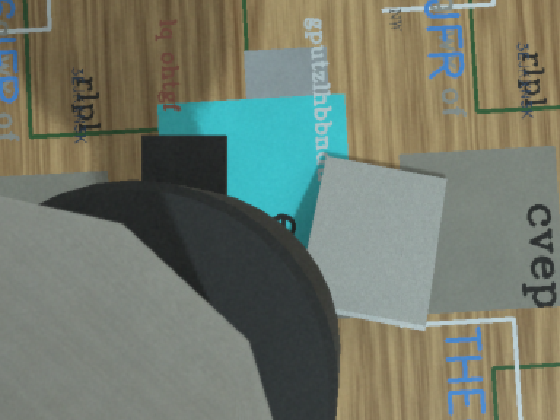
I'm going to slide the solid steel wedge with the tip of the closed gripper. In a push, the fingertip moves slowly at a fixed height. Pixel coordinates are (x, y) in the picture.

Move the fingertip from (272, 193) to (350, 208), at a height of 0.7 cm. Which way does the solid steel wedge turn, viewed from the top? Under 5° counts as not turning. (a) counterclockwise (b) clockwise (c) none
b
